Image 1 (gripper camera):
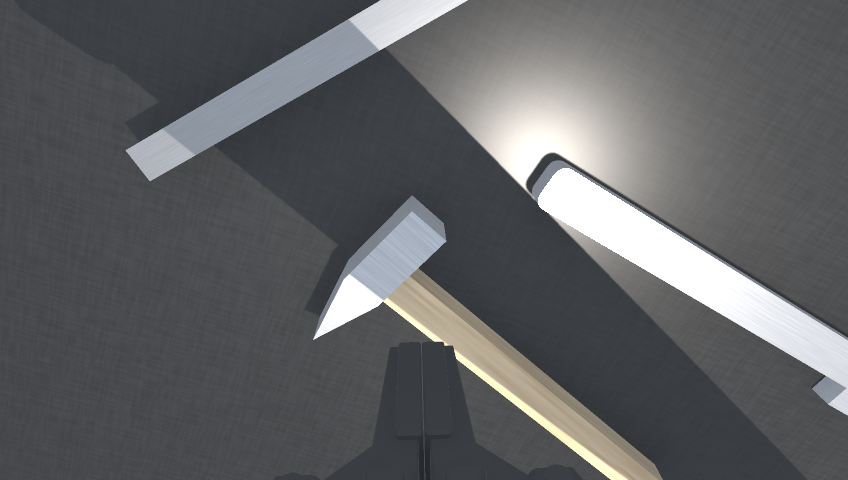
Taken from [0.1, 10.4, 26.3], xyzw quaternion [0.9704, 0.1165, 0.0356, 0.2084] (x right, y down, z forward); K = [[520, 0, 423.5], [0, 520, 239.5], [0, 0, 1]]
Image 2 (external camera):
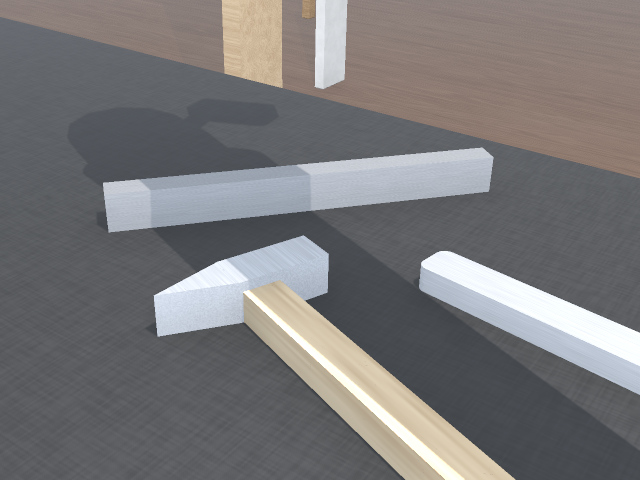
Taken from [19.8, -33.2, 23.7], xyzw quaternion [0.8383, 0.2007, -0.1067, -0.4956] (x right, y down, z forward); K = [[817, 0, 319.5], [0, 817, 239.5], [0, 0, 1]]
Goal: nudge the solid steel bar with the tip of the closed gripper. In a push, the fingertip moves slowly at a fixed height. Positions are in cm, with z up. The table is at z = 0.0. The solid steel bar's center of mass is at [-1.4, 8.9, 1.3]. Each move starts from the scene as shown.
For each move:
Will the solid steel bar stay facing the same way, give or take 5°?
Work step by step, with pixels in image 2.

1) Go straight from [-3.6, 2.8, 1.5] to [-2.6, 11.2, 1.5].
Center of mass: [306, 187]
Path: [226, 214] to [306, 167]
Looking along the push, its line passes 1.4 cm left of the center of mass.
Pushing on the left turns it clockwise.
Answer: No.

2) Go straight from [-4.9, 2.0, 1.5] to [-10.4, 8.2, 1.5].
Center of mass: [306, 187]
Path: [200, 215] to [183, 161]
Looking along the push, its line passes 7.2 cm left of the center of mass.
Pushing on the left turns it clockwise.
Answer: No.

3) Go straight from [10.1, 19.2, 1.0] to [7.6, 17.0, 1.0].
Center of mass: [306, 187]
Path: [525, 168] to [481, 173]
The line of the push goes through the center of mass.
That leaves almost no lever to turn it.
Answer: Yes.
